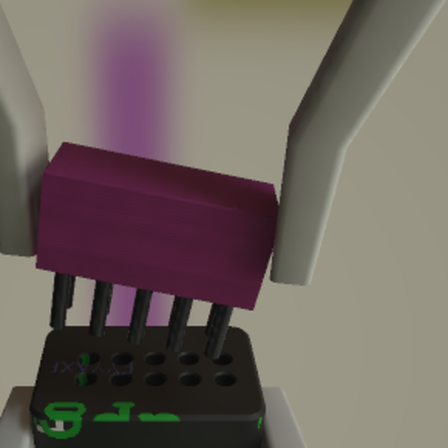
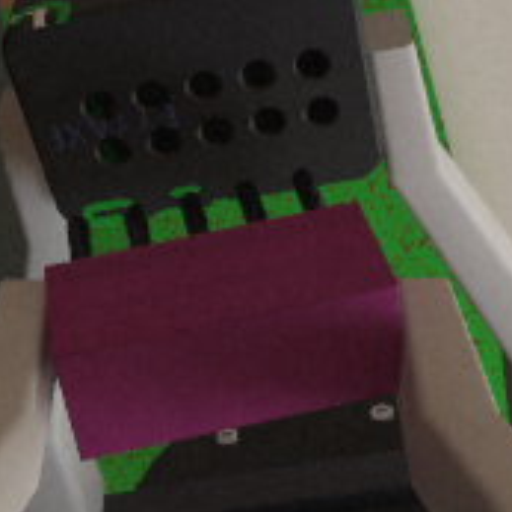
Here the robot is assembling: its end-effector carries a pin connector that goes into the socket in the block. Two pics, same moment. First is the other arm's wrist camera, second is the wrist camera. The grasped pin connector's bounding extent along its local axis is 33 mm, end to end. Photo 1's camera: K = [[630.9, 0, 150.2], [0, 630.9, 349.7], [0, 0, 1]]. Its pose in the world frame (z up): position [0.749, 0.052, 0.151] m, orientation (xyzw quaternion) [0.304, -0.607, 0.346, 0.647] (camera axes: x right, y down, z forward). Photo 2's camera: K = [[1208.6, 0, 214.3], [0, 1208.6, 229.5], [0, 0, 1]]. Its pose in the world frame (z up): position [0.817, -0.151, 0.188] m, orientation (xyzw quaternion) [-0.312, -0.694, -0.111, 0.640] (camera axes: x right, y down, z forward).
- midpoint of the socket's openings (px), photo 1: (155, 368)
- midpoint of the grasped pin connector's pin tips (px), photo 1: (136, 329)
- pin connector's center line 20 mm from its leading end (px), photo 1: (153, 243)
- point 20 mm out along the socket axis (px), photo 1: (155, 294)
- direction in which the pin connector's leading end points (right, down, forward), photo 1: [-0.17, 0.80, 0.57]
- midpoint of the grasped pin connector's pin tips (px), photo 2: (194, 224)
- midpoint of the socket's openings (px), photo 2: (210, 109)
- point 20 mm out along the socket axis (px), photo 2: (208, 183)
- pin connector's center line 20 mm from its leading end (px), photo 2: (218, 309)
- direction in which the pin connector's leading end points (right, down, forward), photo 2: [-0.16, -0.55, 0.82]
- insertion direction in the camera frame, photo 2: [0.00, -0.58, 0.82]
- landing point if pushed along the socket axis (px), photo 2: (196, 162)
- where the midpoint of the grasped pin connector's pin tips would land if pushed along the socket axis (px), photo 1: (137, 391)

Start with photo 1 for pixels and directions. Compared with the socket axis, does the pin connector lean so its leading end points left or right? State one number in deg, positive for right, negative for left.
-9.8

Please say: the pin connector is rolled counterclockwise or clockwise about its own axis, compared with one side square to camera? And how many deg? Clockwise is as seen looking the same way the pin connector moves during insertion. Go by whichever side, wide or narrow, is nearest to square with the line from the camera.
0.6 degrees counterclockwise

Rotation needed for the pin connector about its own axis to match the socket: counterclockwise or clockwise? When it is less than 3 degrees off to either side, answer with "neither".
counterclockwise

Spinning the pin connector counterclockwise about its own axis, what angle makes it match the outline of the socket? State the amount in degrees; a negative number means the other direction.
+4.7

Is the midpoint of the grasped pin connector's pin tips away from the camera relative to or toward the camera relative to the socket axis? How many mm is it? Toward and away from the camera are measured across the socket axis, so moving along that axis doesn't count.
8.6 mm toward

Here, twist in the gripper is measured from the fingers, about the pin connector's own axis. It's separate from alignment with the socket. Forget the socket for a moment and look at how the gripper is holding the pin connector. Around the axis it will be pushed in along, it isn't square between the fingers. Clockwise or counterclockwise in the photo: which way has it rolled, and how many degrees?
counterclockwise, 7.6 degrees

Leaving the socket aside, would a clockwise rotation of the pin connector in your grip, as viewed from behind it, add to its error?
No

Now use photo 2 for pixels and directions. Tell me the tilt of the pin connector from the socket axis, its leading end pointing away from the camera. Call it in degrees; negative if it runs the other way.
+2.0

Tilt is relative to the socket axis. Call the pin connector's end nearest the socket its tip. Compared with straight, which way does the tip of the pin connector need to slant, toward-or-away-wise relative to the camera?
Toward the camera
